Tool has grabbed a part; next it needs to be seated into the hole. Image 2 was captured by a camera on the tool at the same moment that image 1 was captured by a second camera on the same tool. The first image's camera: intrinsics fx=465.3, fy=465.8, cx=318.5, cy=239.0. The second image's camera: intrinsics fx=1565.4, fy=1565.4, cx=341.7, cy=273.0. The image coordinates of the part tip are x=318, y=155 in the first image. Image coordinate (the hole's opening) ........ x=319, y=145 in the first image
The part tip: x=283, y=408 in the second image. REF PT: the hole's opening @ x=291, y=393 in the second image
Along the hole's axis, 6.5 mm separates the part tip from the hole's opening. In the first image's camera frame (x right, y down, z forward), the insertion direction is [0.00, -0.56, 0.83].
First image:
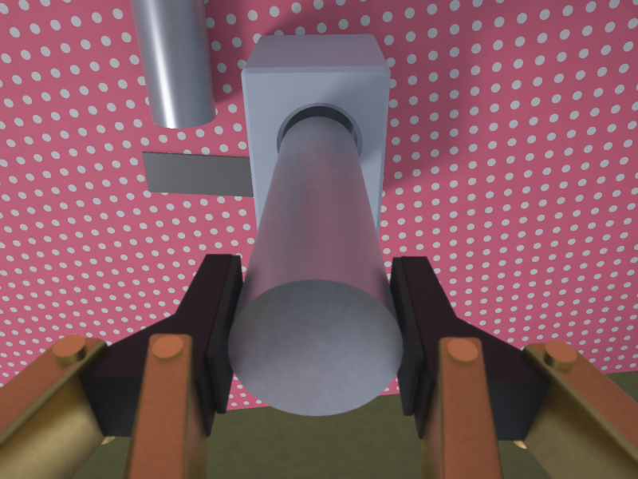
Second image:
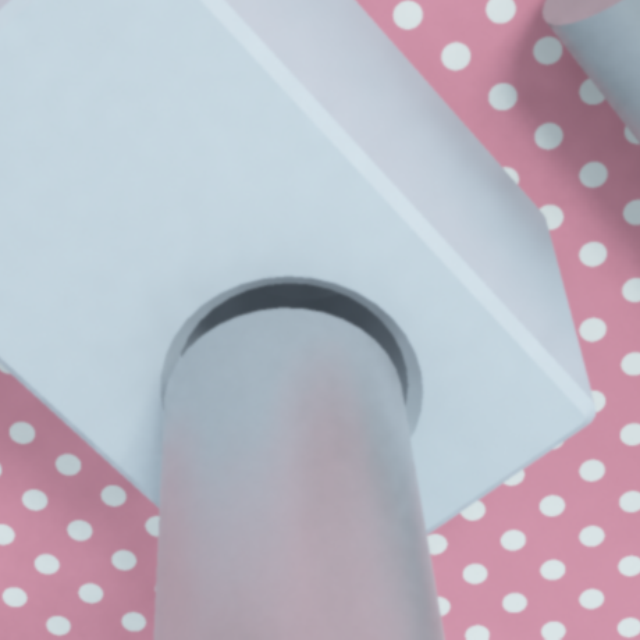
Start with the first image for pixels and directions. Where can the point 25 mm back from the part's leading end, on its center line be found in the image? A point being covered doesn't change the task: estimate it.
x=318, y=176

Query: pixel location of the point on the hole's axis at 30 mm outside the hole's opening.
x=319, y=177

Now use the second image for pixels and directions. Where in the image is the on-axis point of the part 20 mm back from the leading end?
x=290, y=506

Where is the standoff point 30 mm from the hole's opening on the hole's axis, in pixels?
x=282, y=523

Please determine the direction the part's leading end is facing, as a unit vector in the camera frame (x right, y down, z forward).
[-0.07, -0.53, 0.85]

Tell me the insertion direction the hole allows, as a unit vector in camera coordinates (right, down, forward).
[0.01, -0.45, 0.89]

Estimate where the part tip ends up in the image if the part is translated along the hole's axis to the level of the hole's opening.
x=285, y=383

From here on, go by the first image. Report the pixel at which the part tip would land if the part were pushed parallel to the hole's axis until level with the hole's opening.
x=318, y=149

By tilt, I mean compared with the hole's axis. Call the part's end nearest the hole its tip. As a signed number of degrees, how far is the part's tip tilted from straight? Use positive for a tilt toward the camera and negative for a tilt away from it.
-7°

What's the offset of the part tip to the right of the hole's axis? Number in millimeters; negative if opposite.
-0.4

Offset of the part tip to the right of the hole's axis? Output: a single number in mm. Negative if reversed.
-0.4

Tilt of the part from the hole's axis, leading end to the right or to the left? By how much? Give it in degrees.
0 deg

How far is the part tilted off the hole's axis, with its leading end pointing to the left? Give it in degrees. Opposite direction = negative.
0

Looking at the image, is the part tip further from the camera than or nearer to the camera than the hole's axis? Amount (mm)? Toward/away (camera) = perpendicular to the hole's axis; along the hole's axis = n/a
1.8 mm further

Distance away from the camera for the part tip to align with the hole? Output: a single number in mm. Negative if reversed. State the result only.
-1.8

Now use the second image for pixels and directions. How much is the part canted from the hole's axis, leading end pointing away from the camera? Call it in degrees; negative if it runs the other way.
-5
